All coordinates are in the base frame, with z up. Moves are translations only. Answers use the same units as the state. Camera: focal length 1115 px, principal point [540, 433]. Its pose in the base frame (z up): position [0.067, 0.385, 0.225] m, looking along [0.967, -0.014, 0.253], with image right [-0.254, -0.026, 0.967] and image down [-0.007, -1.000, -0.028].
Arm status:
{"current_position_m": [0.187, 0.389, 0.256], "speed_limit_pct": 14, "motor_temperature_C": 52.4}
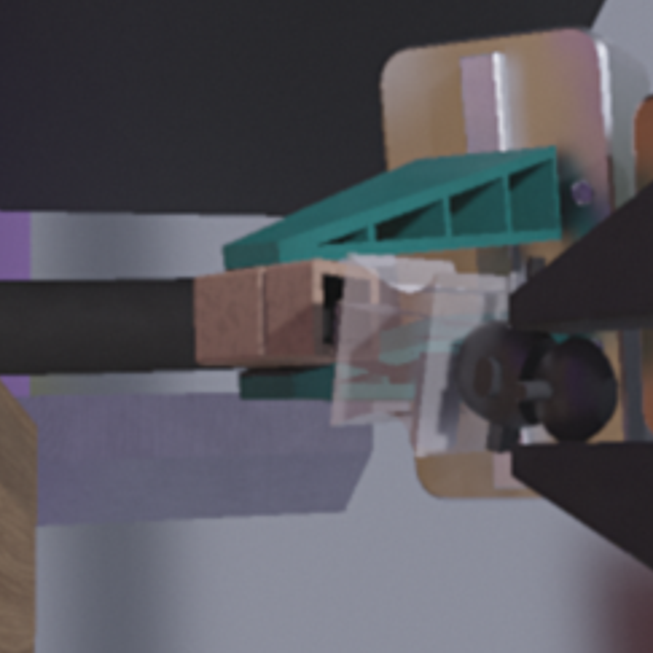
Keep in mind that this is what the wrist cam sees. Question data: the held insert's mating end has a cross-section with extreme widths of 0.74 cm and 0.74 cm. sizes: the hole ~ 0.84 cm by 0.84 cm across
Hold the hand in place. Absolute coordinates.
[0.187, 0.389, 0.256]

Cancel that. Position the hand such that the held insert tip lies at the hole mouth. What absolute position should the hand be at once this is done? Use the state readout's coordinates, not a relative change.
[0.188, 0.392, 0.255]
